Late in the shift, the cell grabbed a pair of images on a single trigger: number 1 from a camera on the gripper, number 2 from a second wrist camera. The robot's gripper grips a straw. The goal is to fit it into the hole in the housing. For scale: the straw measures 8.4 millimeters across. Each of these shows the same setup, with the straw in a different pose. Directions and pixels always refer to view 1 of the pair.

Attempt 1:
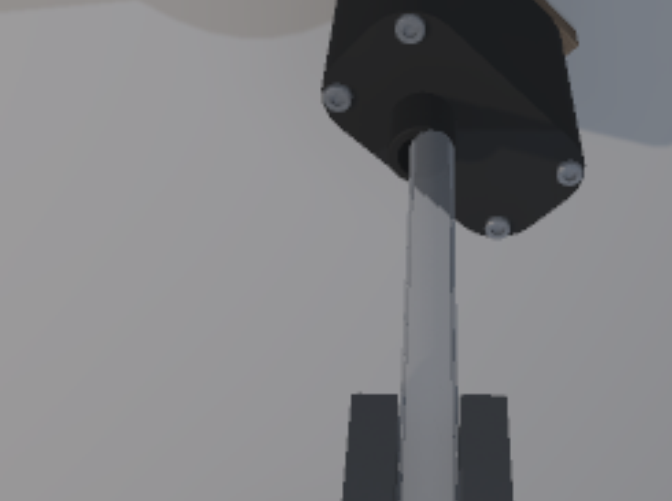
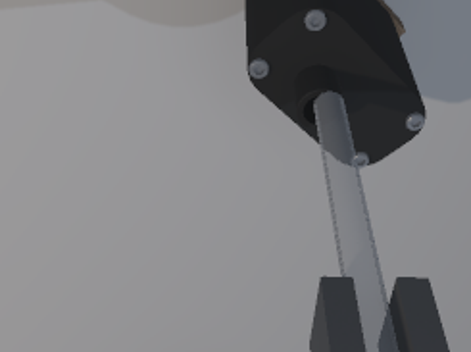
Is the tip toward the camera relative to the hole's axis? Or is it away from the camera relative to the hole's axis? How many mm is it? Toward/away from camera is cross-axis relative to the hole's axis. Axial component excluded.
toward, 3 mm
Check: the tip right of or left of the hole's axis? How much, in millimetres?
right, 2 mm
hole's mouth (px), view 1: (422,157)

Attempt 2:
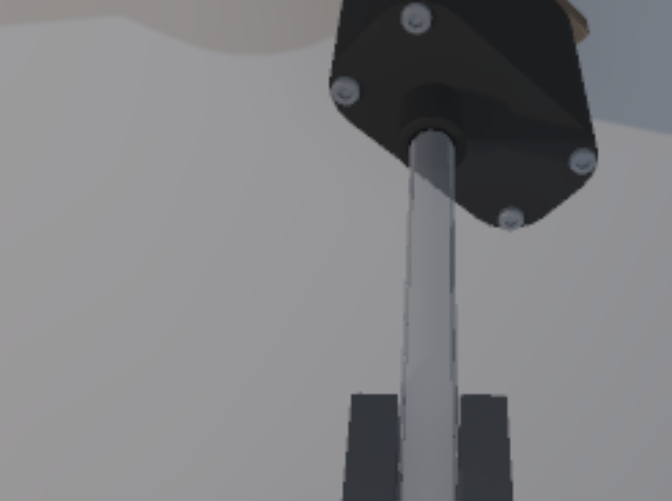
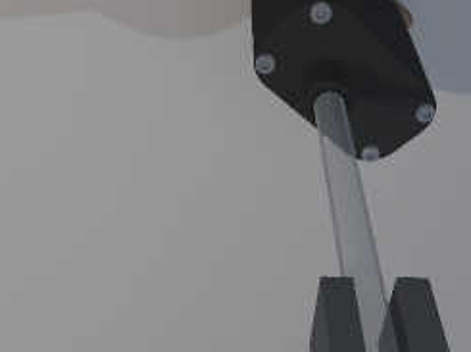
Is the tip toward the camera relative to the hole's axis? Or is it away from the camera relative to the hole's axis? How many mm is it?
0 mm
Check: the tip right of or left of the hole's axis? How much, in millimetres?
0 mm
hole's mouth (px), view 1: (432,148)
